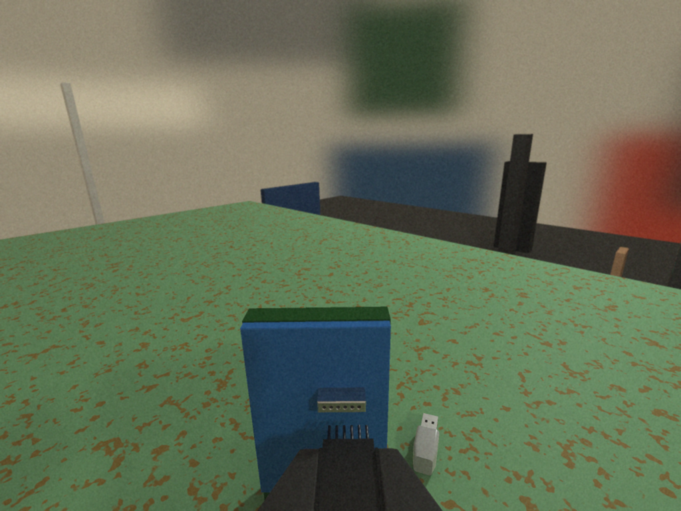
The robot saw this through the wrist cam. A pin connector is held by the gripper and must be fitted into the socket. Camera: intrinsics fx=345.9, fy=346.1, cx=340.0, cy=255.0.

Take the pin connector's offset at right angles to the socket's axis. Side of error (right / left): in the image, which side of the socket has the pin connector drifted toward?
Right

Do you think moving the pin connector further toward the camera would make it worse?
No
